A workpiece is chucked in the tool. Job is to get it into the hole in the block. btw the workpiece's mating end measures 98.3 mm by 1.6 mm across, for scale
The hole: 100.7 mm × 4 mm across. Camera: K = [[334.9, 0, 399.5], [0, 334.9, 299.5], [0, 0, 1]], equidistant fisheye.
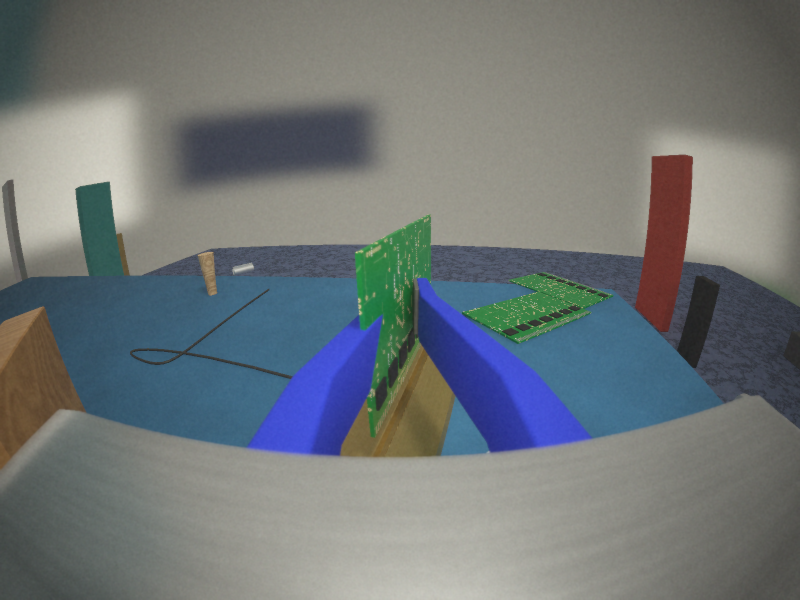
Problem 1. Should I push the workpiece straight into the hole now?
Yes. It's lined up and straight, so guide it straight in.
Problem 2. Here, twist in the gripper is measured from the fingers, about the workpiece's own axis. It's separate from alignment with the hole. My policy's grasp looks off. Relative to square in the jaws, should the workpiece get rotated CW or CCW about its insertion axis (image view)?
CCW
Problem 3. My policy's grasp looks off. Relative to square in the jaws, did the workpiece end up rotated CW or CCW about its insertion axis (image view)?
CW
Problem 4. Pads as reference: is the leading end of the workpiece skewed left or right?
Right
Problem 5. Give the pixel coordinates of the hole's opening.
[410, 386]
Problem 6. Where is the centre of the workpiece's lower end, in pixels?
[408, 367]
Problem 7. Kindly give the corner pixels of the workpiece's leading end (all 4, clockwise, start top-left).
[427, 325], [430, 326], [377, 433], [373, 432]
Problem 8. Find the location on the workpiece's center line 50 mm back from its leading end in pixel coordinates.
[406, 261]
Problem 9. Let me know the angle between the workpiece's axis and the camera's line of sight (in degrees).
58 deg
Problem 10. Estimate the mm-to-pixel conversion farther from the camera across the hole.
1.2
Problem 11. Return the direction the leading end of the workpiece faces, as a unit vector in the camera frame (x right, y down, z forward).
[0.03, 0.94, 0.35]
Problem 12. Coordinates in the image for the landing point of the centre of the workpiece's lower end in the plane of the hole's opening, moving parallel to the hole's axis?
[409, 385]
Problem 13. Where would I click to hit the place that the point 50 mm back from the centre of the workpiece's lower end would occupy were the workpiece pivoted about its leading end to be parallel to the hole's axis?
[406, 261]
